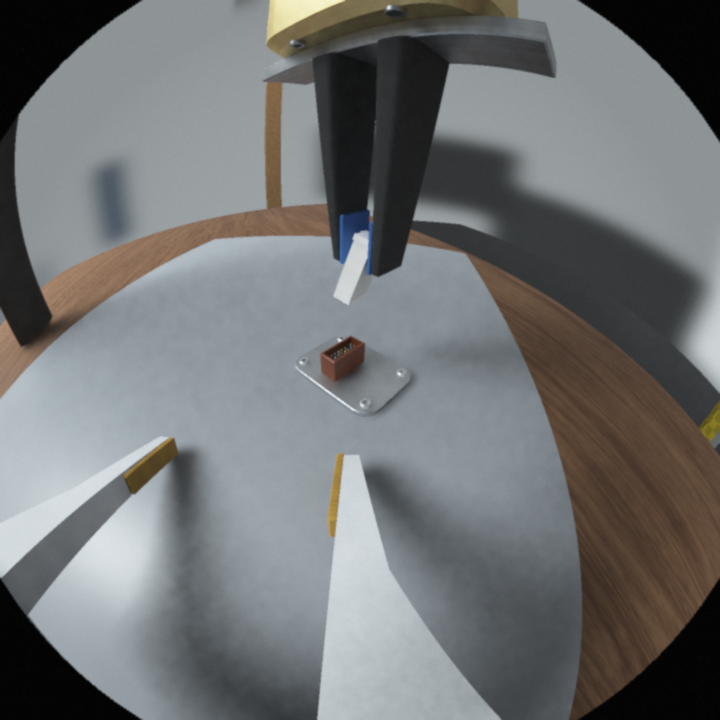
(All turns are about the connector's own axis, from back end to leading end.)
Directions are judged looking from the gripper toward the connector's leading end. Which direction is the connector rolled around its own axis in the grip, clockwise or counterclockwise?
counterclockwise
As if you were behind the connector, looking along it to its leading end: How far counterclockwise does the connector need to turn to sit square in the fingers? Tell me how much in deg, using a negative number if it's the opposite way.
-16
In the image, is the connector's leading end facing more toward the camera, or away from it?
away
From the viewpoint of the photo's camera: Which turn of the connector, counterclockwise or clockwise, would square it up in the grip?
clockwise
